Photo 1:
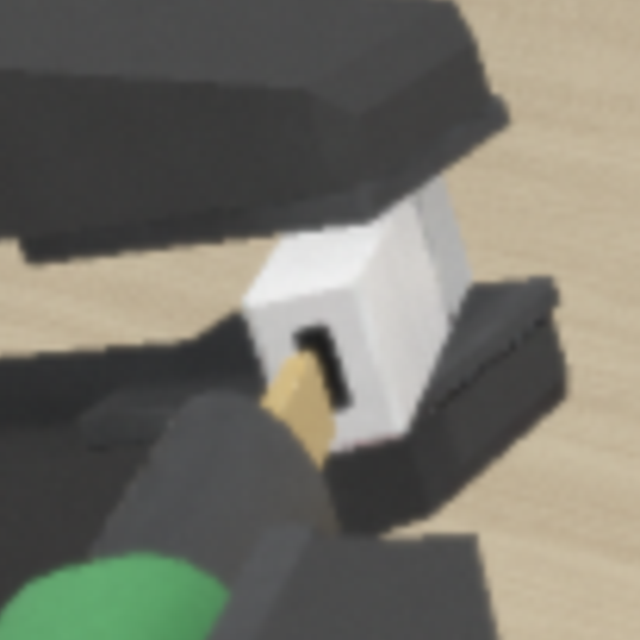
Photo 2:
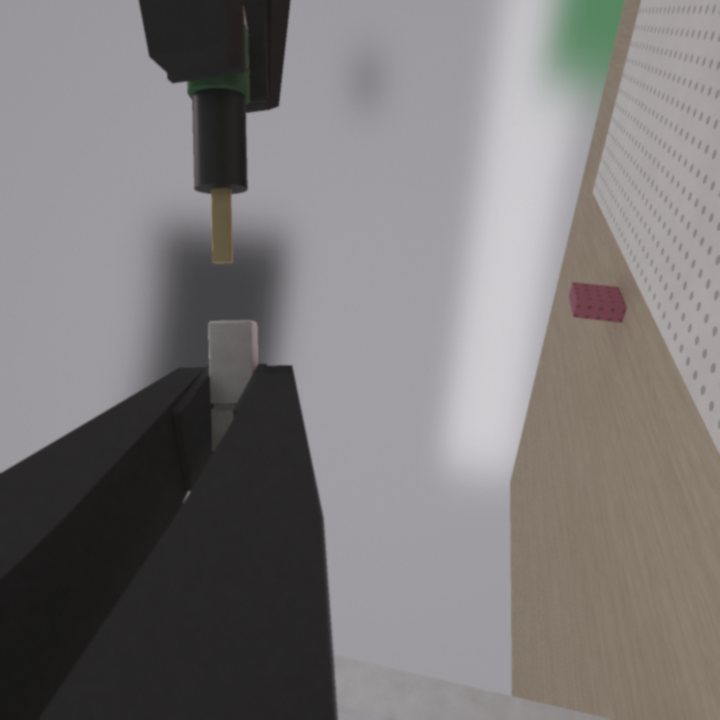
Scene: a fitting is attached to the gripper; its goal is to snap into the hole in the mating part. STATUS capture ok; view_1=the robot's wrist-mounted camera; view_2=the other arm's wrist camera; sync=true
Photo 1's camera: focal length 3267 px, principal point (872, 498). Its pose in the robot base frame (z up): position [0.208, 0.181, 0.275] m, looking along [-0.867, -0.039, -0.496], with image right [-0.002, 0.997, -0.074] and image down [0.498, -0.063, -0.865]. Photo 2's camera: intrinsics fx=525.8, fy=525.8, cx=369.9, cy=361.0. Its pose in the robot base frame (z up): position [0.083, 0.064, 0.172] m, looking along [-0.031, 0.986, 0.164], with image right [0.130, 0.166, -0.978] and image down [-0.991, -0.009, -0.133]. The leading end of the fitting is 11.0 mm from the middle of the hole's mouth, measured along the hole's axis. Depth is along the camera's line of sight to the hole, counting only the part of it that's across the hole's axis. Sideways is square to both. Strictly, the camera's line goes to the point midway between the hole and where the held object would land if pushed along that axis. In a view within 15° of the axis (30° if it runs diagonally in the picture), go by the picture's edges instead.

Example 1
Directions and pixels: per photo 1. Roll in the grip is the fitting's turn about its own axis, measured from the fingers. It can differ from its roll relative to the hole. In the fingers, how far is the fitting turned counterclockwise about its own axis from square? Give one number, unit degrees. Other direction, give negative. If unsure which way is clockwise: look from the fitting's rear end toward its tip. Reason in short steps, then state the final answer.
Across its tip, its midline runs from (296, 398) to (326, 391)
Square in the fingers, that would run from (296, 395) to (327, 394)
So it's rolled about 11° counterclockwise
Answer: 11
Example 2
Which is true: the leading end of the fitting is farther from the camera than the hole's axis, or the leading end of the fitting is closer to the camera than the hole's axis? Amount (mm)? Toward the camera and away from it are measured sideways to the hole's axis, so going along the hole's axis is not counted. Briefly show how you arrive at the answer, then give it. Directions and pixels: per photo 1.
Photo 1: tip at (311, 395), hole at (323, 369)
Photo 2: tip at (222, 262), hole at (233, 321)
Let g be the gap along the axis, d the offset away from photo 1's camera, and s the offset to the right in photo 1
s ≈ 0.1 mm
In photo 1 it looks 1.1 mm out along the axis: 0.36 g + 0.93 d = 1.1
In photo 2 it looks 10.7 mm out along the axis: 1.0 g + 0.06 d - 0.04 s = 10.7
Solving: g = 10.9 mm, d = -3.0 mm
Answer: 3.0 mm closer
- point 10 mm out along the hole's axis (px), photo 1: (280, 450)
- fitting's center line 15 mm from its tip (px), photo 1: (240, 536)
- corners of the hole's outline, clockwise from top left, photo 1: (290, 330), (328, 321), (355, 408), (317, 417)
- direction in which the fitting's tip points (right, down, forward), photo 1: [0.01, -0.36, 0.93]
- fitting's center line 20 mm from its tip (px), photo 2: (220, 153)
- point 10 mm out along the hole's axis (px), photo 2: (231, 265)
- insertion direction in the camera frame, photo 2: [0.02, 1.00, 0.01]
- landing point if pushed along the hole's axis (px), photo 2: (224, 322)
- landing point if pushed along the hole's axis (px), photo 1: (356, 309)
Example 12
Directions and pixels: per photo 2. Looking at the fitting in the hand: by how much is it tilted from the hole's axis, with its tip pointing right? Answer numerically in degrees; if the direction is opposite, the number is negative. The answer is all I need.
0
